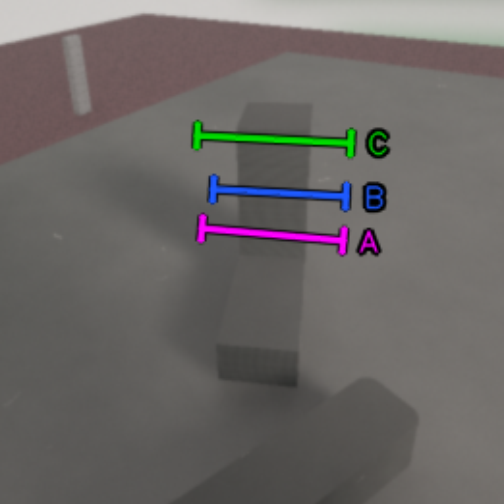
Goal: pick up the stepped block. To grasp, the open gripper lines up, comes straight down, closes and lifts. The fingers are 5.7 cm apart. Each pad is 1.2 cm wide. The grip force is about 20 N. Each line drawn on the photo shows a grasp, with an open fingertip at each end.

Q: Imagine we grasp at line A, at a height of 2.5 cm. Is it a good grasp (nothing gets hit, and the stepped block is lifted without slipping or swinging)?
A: Yes.
